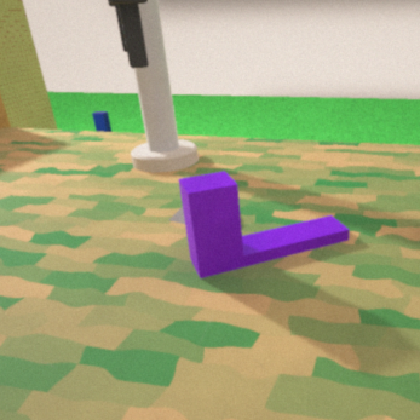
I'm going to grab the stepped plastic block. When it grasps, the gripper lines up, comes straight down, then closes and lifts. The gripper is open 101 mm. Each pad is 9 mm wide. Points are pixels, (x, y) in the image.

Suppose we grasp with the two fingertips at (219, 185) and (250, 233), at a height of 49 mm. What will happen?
It's held firmly, and lifts cleanly.
